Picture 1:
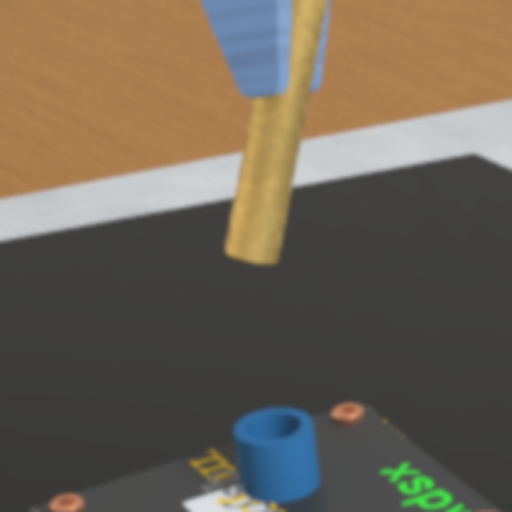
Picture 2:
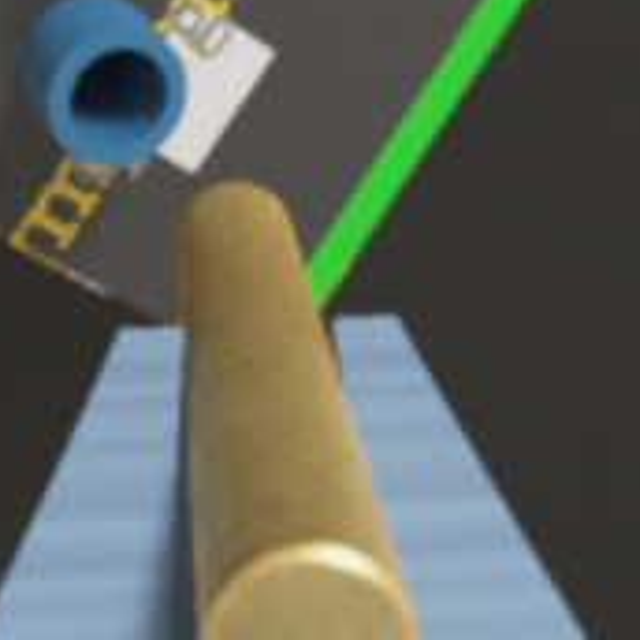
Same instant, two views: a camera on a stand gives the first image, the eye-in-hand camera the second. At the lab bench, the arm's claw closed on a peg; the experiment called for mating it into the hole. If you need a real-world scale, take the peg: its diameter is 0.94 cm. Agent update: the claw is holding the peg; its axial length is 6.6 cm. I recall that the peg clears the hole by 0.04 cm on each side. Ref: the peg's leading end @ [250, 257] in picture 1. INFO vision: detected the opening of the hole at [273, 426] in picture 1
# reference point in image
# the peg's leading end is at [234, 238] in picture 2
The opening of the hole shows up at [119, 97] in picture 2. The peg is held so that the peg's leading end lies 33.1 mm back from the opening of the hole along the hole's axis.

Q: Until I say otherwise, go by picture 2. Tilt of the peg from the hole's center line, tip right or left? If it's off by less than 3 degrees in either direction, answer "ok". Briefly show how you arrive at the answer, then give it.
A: Tip at [234, 238]
50 mm back along its center line: [282, 502]
If it were straight, that would be at [555, 637]
The difference has a component of 257.7 px left
At about 17.83 px/mm, that's 257.7 / 17.83 = 14.5 mm
Its tail end leans asin(14.5 / 50) = 17° that way, so its tip points right
Answer: right

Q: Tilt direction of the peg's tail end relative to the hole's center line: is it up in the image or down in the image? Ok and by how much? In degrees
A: up, 11 degrees
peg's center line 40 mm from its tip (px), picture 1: [294, 27]
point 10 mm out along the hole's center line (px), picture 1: [266, 376]
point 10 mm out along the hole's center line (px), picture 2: [149, 134]
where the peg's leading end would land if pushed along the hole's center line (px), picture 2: [120, 97]
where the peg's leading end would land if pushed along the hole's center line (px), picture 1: [273, 426]

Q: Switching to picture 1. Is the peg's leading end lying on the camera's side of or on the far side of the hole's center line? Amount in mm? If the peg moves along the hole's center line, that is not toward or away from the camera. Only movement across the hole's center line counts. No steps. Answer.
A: camera's side, 0.1 mm
